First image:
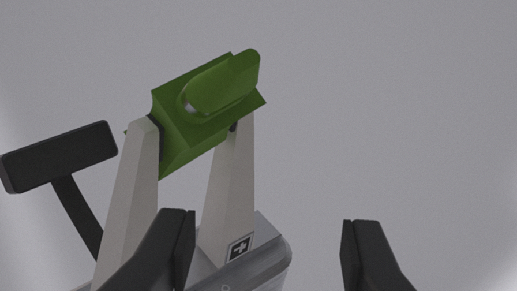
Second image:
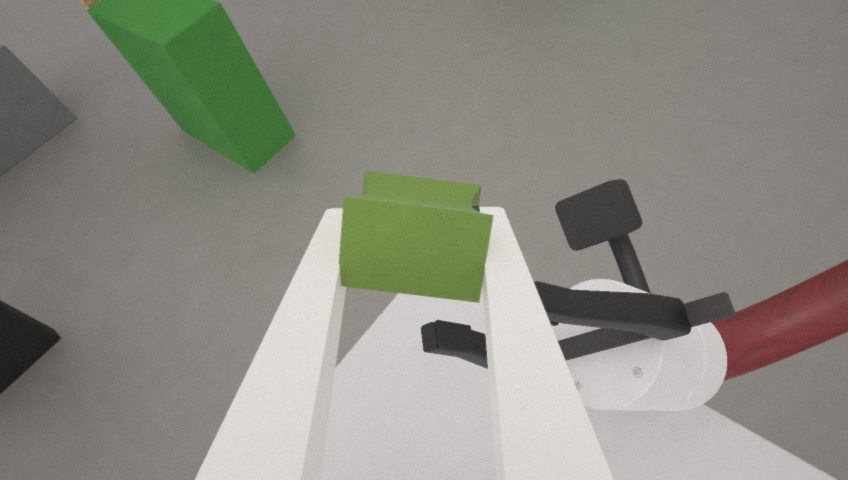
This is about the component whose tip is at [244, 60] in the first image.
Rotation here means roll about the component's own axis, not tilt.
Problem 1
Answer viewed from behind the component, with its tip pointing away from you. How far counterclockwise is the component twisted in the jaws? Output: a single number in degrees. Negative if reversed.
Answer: -8
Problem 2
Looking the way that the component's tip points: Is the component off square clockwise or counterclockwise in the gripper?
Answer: Clockwise
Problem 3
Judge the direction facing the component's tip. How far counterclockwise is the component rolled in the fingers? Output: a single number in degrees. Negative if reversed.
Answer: 8
